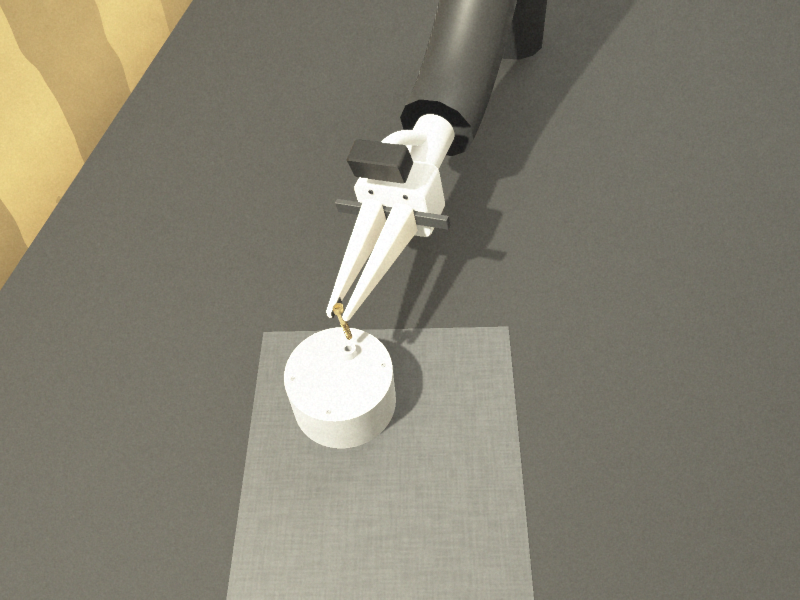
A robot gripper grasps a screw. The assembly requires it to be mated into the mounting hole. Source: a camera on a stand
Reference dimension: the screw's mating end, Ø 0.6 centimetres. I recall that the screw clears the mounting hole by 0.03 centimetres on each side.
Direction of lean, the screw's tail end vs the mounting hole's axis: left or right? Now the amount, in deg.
7° left
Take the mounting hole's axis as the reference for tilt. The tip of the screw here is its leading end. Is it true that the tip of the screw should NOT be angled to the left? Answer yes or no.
no
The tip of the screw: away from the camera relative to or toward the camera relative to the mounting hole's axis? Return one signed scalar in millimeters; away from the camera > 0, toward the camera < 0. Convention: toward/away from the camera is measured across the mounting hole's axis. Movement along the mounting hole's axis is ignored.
8
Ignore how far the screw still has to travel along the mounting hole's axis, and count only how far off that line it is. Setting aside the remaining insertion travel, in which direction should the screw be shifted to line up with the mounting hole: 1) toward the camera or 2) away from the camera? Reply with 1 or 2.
1
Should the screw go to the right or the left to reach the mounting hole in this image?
The left
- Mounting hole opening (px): x=348, y=348
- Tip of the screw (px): x=349, y=337
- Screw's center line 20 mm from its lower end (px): x=344, y=323
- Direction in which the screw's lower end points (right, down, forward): [0.18, 0.62, 0.77]
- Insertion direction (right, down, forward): [0.05, 0.59, 0.80]
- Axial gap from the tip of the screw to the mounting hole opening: 5 mm
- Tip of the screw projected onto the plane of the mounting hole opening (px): x=350, y=340
